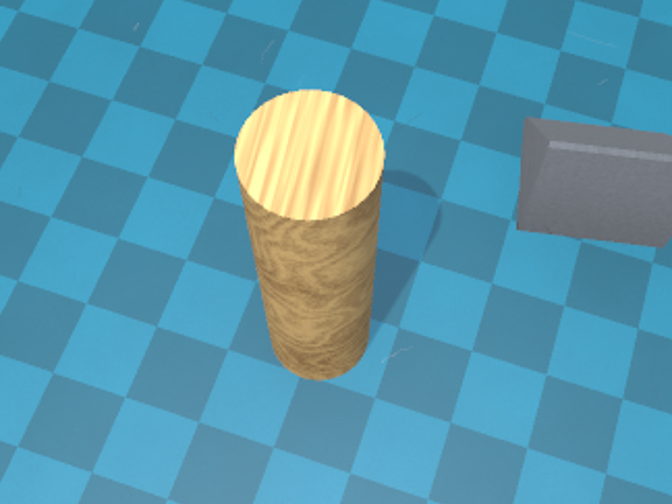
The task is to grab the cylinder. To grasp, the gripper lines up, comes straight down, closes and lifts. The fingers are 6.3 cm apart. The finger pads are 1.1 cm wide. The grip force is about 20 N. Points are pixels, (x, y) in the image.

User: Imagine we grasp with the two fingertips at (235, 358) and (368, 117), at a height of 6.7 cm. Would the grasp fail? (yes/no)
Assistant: no
